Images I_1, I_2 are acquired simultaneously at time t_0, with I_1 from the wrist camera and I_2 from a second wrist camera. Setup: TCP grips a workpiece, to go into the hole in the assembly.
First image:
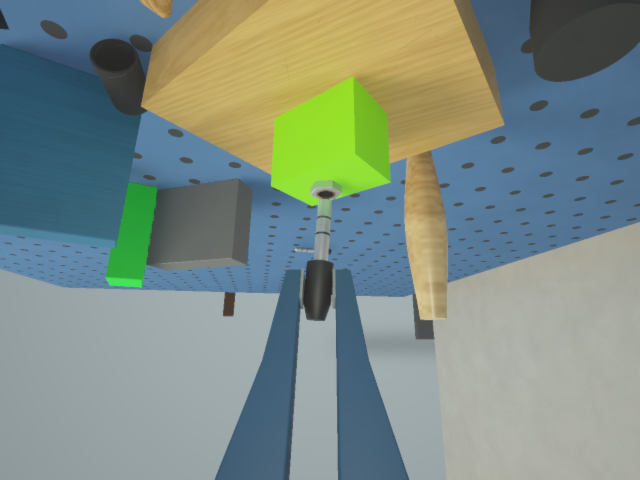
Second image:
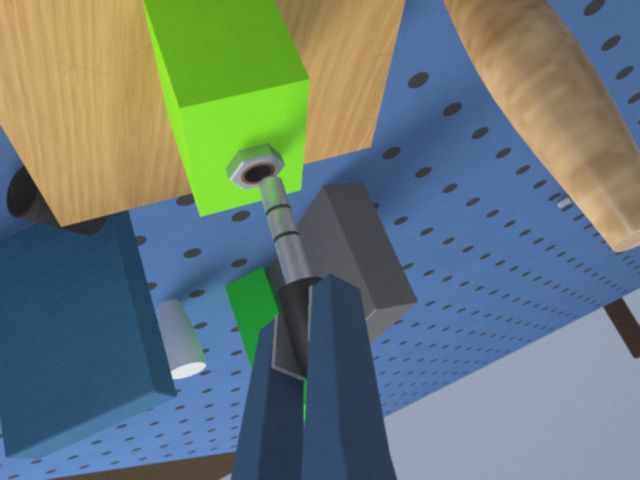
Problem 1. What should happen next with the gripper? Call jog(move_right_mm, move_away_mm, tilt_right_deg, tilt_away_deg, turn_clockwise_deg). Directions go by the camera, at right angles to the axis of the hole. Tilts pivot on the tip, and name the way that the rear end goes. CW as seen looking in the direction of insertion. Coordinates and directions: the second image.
jog(-2.0, -2.5, 4, -2, 0)
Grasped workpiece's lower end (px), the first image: (325, 200)
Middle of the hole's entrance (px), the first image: (325, 194)
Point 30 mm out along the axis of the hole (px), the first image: (325, 259)
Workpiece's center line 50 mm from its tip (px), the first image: (316, 310)
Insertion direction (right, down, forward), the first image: [0.00, -0.96, 0.29]
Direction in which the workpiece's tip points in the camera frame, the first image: [0.07, -0.95, 0.32]
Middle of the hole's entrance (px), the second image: (258, 173)
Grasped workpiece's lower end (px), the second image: (269, 180)
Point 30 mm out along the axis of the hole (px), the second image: (297, 277)
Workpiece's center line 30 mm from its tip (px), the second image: (301, 287)
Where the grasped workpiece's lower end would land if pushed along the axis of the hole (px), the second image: (267, 175)
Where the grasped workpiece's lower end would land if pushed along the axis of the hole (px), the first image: (325, 197)
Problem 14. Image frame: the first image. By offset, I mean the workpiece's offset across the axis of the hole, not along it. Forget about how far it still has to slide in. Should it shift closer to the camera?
Yes
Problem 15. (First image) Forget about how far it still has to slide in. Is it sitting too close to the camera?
No
